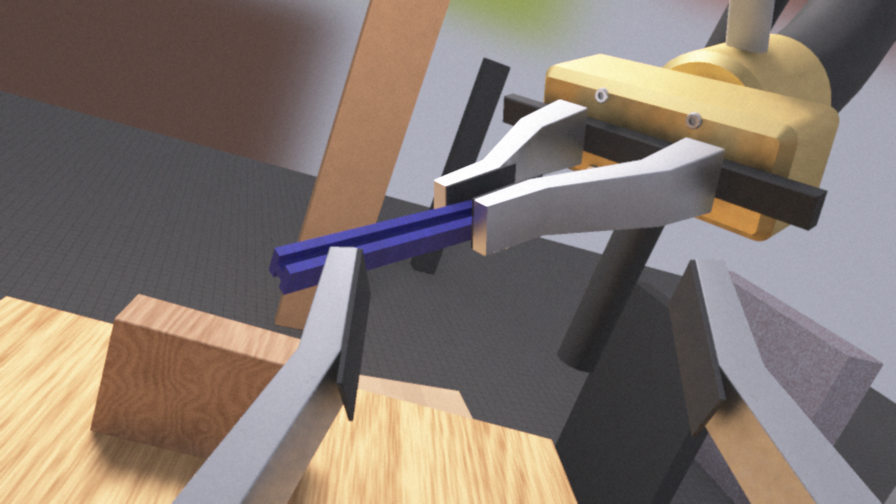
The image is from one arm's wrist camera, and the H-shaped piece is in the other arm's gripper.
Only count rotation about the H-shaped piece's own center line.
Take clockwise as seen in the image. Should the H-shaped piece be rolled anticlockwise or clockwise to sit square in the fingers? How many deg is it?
anticlockwise, 26 degrees

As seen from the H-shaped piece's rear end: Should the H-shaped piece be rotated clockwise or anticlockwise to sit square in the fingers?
clockwise

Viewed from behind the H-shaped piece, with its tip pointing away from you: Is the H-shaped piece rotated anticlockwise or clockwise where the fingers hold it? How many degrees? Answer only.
anticlockwise, 26 degrees

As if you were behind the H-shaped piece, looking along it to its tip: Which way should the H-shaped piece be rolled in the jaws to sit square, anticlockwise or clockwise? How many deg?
clockwise, 26 degrees
